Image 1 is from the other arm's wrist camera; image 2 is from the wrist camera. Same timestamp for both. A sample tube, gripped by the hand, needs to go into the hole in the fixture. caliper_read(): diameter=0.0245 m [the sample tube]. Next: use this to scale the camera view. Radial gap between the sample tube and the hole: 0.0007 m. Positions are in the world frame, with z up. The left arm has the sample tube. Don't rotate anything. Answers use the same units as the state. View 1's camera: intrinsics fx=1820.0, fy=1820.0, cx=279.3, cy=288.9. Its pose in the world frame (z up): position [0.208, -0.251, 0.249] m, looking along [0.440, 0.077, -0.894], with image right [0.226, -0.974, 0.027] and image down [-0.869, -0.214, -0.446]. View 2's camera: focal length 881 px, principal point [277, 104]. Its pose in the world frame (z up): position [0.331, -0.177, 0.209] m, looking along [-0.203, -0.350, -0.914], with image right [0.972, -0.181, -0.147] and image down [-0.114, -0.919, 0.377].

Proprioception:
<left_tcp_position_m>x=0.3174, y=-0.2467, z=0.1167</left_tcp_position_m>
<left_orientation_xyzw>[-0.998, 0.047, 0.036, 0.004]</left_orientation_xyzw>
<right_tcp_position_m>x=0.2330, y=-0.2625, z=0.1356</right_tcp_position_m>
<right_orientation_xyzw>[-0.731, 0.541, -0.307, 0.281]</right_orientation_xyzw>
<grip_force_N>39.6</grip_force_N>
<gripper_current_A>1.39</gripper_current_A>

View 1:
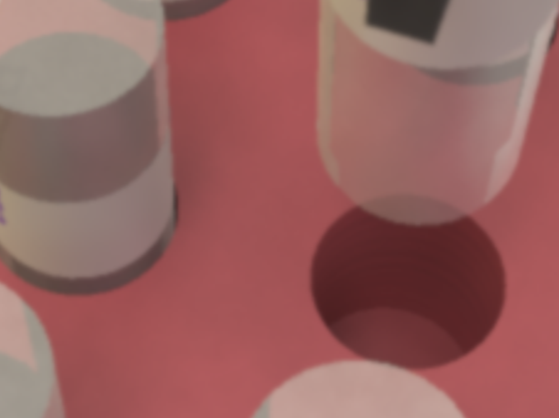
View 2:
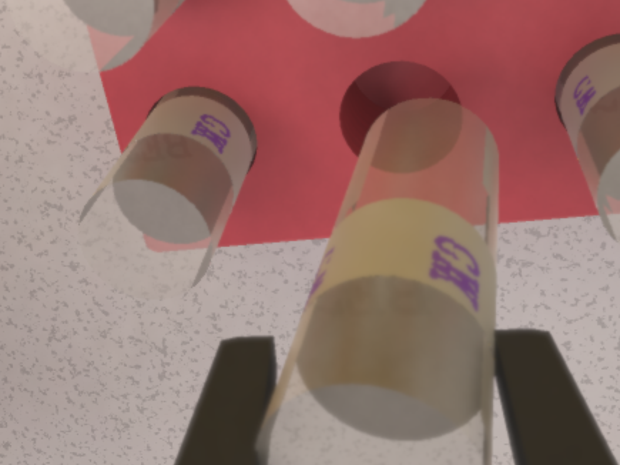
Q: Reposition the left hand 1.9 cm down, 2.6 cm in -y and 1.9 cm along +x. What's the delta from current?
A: x=0.0190, y=-0.0260, z=-0.0190
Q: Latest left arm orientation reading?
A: [-0.998, 0.047, 0.036, 0.004]
